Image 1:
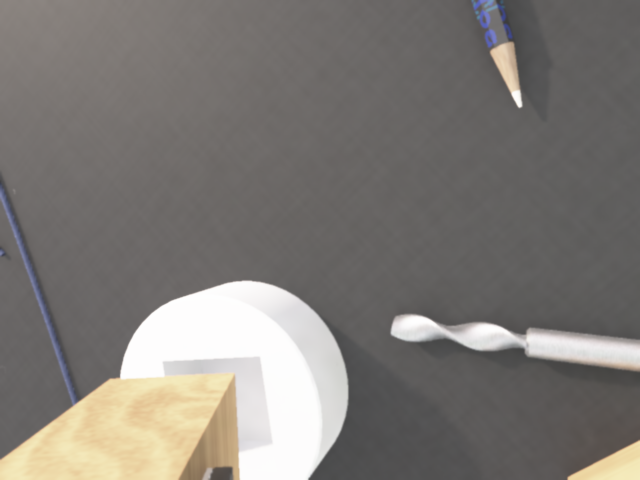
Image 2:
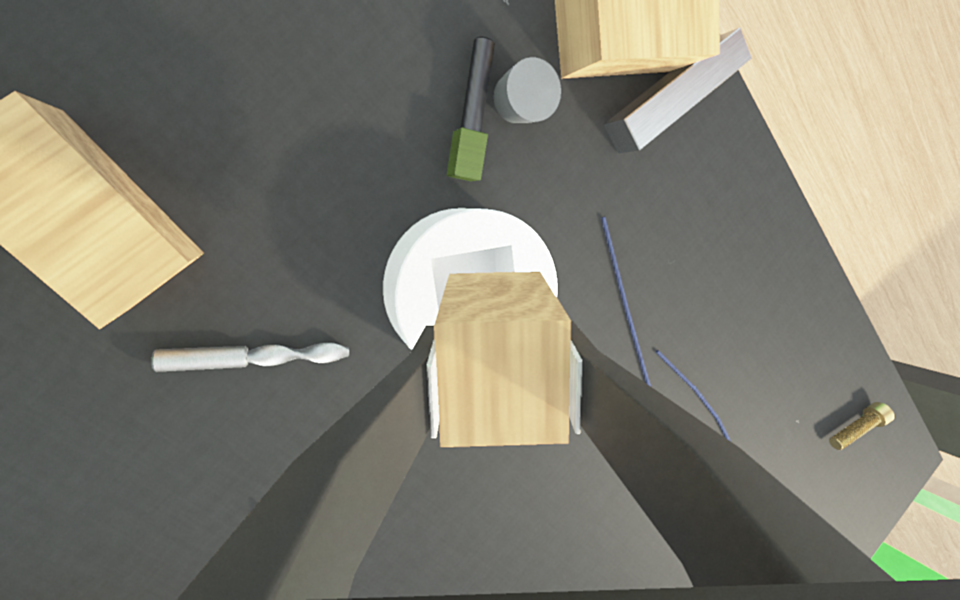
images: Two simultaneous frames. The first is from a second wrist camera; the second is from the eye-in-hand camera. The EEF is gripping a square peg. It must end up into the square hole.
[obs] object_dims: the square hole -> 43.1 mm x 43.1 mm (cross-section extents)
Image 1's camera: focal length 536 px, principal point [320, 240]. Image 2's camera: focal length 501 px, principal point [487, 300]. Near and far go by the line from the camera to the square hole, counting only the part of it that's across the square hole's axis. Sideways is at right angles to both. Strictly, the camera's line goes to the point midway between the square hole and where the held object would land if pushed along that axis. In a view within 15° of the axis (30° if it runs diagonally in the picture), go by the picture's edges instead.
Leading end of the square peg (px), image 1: [176, 437]
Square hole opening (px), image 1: [217, 414]
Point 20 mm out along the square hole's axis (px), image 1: [187, 437]
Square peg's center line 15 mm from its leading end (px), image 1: [163, 457]
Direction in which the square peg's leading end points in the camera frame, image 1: [-0.02, -0.02, 1.00]
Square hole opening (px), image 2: [477, 293]
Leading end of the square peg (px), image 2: [495, 316]
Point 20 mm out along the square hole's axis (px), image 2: [492, 300]
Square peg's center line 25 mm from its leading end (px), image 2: [497, 333]
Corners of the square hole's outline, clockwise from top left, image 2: [430, 258], [512, 244], [520, 325], [442, 343]
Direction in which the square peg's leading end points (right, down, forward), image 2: [-0.01, -0.25, 0.97]
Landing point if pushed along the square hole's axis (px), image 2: [472, 303]
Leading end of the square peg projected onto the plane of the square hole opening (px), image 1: [223, 402]

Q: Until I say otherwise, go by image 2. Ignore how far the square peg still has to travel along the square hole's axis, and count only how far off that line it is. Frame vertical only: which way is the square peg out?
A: Toward the bottom

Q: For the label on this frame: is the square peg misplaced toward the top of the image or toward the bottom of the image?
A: Bottom

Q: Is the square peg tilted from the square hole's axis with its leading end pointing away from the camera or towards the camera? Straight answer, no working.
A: Away

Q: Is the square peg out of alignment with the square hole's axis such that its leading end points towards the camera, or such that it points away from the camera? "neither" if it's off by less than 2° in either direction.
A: Away

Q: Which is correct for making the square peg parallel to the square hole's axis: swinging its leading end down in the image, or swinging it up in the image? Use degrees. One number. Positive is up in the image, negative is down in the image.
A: -13
